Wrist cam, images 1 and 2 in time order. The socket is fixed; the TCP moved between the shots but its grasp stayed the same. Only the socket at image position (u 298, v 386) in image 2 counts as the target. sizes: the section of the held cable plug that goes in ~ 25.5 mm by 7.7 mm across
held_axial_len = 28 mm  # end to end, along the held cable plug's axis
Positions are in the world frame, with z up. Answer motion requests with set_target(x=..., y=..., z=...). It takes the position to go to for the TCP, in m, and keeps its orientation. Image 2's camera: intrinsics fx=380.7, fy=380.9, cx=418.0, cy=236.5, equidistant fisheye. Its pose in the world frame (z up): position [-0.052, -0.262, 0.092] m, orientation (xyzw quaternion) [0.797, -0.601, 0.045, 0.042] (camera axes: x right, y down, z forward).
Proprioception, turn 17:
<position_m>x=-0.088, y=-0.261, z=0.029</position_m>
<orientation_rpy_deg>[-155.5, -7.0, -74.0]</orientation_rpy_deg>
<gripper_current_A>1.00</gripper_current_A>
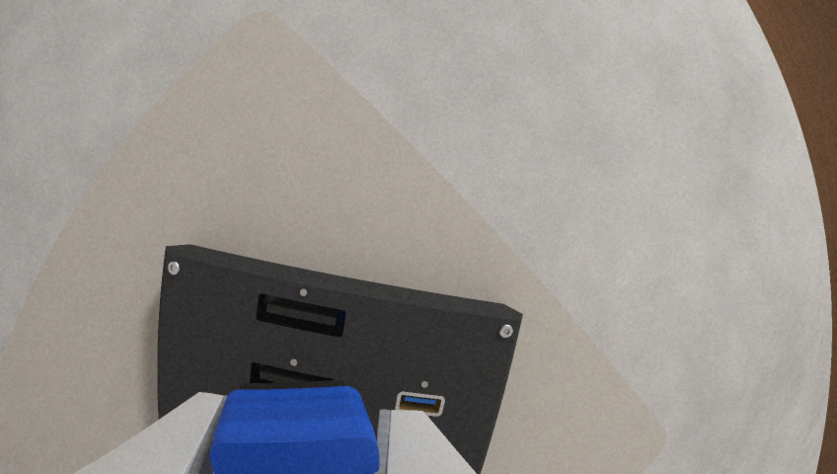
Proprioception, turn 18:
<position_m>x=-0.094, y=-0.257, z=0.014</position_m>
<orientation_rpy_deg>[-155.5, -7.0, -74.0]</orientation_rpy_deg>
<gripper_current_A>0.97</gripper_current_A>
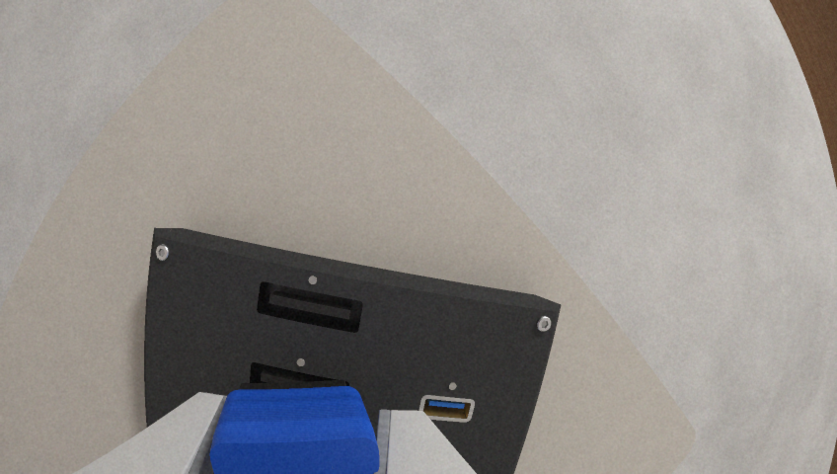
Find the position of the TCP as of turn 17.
x=-0.088, y=-0.261, z=0.029
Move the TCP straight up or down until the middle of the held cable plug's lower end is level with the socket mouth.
set_target(x=-0.094, y=-0.257, z=0.008)
